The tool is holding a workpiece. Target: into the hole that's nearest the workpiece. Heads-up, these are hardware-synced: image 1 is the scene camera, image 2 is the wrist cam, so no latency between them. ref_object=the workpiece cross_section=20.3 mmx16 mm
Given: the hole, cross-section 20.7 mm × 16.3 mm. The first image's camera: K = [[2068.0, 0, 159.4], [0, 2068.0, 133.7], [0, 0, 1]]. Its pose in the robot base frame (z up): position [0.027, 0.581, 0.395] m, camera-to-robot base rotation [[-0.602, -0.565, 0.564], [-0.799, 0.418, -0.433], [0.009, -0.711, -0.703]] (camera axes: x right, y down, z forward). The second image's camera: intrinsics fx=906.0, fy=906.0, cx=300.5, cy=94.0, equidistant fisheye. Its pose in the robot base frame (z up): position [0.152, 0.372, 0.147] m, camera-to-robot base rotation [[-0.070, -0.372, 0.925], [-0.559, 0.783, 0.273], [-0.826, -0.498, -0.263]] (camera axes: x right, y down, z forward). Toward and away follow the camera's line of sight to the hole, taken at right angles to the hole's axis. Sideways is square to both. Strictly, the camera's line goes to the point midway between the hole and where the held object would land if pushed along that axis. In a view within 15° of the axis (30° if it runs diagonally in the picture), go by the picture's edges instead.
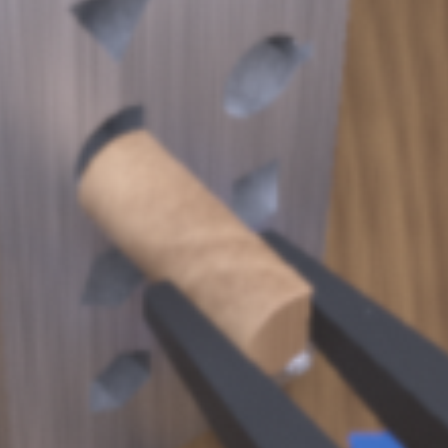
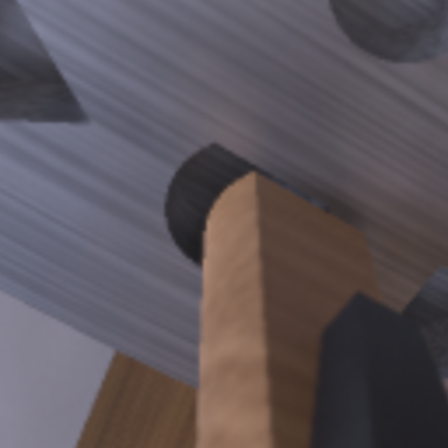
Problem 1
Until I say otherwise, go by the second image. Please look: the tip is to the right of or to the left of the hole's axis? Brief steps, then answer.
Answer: Tip at (285, 234), hole at (246, 211)
Gap along the axis ≈ 0.2 mm
Pushed straight in, it lands at (285, 233)
Its miss has a component of 36.5 px to the right
Scale that way ≈ 7.92 px/mm
Offset = 36.5 / 7.92 = 4.6 mm
Answer: right
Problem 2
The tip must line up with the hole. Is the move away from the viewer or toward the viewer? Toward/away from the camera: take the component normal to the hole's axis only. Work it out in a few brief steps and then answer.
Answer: The second image: tip at (285, 234), hole at (246, 211)
The first image: tip at (118, 172), hole at (119, 149)
Let g be the gap along the axis, d the offset away from the second image's camera, and s the offset to the right in the second image
s ≈ 4.6 mm
In the second image it looks 3.1 mm out along the axis: 0.49 g + 0.87 d - 0.04 s = 3.1
In the first image it looks 3.0 mm out along the axis: 0.82 g + 0.06 d + 0.57 s = 3.0
Solving: g = 0.2 mm, d = 3.7 mm
Answer: toward
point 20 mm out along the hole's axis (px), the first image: (183, 211)
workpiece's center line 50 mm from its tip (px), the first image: (284, 333)
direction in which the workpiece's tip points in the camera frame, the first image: [-0.60, -0.57, 0.56]
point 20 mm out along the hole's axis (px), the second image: (250, 302)
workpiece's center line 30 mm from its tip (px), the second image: (301, 387)
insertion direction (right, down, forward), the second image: [-0.07, -0.37, 0.93]
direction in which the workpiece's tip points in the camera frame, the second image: [-0.07, -0.37, 0.93]
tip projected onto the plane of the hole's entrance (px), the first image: (118, 171)
